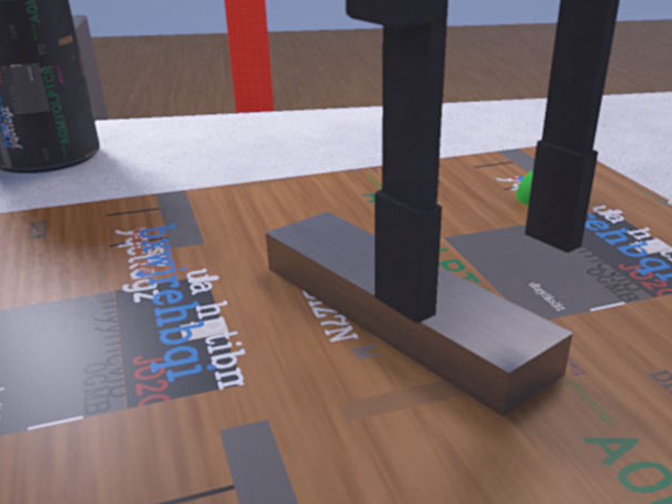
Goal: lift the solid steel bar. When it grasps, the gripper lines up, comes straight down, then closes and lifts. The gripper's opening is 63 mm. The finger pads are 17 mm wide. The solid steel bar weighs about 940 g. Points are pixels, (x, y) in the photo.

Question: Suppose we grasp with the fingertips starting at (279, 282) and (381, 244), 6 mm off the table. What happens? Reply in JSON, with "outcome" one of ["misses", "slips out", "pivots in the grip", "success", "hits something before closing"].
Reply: {"outcome": "pivots in the grip"}
